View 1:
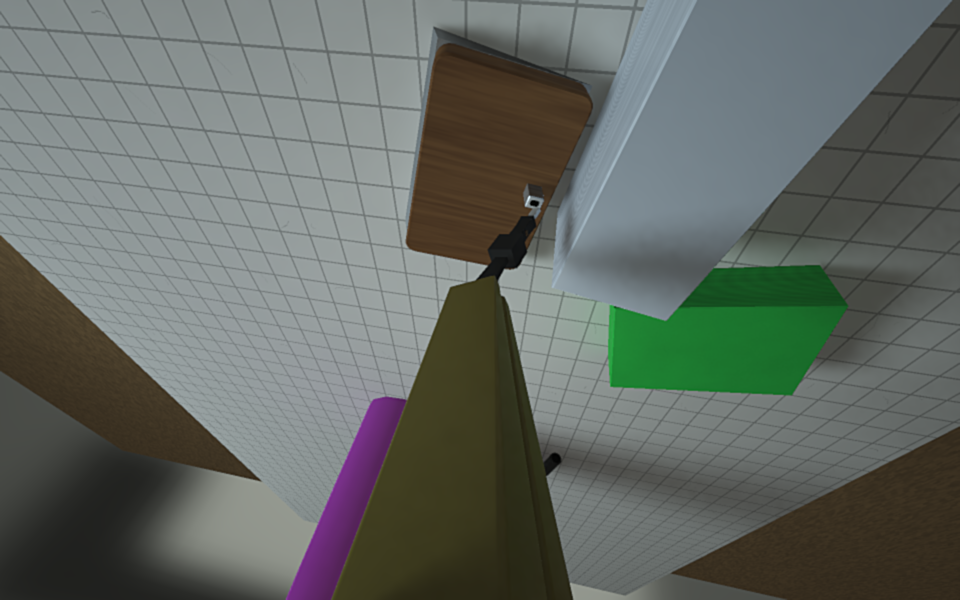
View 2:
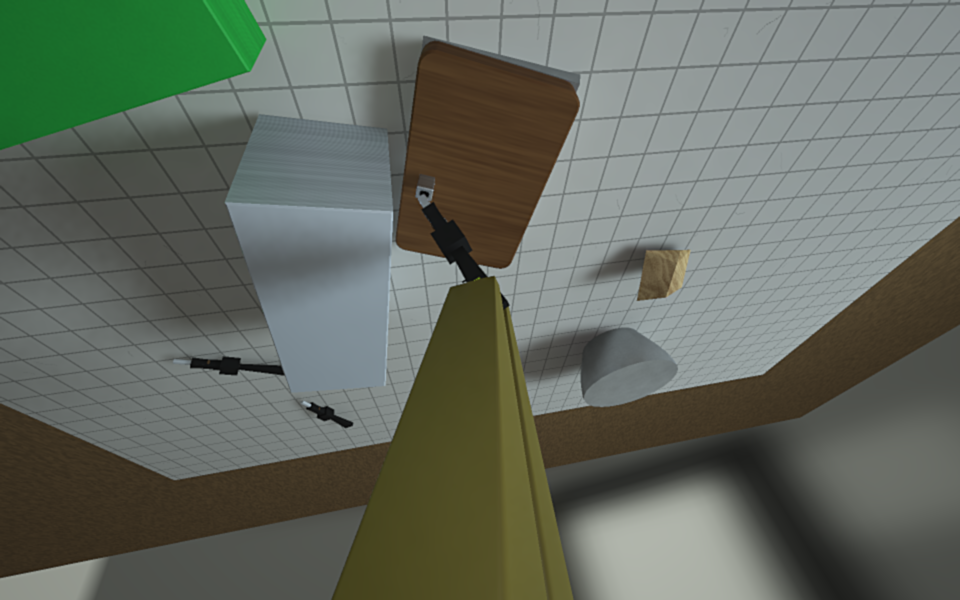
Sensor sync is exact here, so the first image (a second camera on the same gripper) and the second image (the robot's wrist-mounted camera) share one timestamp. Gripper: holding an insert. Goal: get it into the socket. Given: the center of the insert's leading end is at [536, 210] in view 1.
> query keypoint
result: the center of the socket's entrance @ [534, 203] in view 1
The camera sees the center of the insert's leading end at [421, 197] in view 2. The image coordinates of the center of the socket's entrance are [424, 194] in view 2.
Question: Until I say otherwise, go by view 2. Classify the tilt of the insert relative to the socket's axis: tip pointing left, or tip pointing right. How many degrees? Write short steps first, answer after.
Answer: Tip at [421, 197]
50 mm back along its center line: [470, 269]
If it were straight, that would be at [406, 277]
The difference has a component of 61.0 px right
At about 2.81 px/mm, that's 61.0 / 2.81 = 21.7 mm
Its back end leans asin(21.7 / 50) = 26° that way, so its tip points left
Final answer: Left, 26°

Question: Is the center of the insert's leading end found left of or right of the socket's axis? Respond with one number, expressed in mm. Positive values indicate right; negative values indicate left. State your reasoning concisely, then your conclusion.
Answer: Tip at [421, 197], socket at [424, 194]
Gap along the axis ≈ 4.2 mm
Pushed straight in, it lands at [422, 192]
Its miss has a component of 1.8 px left
Scale that way ≈ 2.27 px/mm
Offset = 1.8 / 2.27 = 0.8 mm
Final answer: -0.8
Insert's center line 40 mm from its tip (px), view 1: [500, 261]
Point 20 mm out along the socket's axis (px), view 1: [539, 230]
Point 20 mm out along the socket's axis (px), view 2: [419, 220]
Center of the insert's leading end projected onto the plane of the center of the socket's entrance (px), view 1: [535, 204]

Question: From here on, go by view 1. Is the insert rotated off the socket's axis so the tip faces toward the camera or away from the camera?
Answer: Away

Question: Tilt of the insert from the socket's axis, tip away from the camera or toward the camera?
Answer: Away
